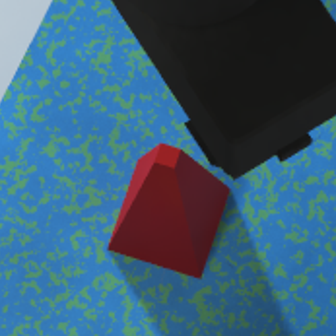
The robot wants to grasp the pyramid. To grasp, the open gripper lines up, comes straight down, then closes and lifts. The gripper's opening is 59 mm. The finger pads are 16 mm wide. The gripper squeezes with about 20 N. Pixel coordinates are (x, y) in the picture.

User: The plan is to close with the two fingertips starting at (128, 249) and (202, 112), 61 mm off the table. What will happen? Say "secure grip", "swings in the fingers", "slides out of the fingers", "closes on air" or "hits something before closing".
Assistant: secure grip
